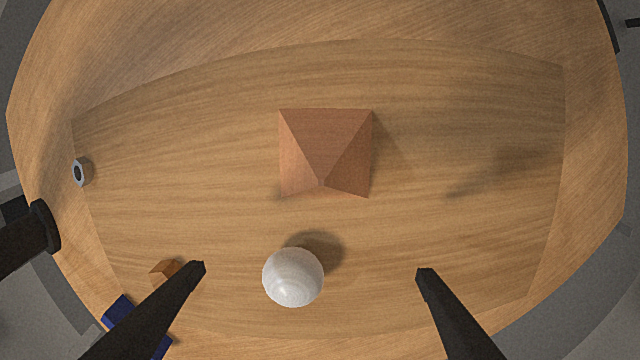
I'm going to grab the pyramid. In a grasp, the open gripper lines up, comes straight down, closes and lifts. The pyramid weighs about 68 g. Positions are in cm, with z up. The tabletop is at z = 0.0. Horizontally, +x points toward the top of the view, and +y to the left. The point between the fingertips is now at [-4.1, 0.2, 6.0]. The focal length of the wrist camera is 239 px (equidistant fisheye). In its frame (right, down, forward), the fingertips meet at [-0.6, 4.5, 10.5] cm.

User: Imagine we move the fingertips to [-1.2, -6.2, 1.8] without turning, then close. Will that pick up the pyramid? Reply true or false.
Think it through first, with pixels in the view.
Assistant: Open fingertips: [333, 189] and [487, 189]
Their height above the table: 1.8 cm
Way in: a finger hits the pyramid at [333, 193].
Answer: false

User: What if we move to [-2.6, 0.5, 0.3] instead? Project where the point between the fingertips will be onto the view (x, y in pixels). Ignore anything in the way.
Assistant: [309, 202]

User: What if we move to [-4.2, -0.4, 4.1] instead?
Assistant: [320, 256]

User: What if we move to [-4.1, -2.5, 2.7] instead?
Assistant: [357, 241]

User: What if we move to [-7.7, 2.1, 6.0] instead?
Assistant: [273, 321]

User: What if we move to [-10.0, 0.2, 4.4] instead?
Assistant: [311, 327]

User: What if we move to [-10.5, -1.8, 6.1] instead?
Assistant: [342, 352]

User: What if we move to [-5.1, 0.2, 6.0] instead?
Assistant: [307, 290]

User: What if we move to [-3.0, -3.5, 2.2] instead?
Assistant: [374, 220]
